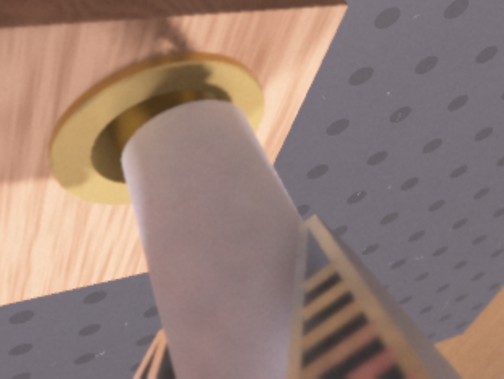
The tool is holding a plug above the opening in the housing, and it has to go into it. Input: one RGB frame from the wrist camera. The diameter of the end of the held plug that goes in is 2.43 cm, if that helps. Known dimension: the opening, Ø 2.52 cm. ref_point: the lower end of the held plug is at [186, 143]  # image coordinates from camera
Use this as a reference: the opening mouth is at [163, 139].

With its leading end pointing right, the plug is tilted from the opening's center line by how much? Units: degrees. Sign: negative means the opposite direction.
0
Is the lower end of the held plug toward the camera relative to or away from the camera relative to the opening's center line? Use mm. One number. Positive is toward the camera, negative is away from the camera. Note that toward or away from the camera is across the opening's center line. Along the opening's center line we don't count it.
+1.9
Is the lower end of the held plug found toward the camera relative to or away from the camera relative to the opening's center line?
Toward
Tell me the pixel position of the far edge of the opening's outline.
[177, 174]
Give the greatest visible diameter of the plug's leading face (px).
132
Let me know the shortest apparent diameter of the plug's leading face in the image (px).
71
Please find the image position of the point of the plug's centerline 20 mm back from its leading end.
[227, 249]
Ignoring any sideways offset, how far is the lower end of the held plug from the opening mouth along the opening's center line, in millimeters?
3.8 mm
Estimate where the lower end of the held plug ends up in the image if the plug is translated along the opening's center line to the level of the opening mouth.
[179, 126]
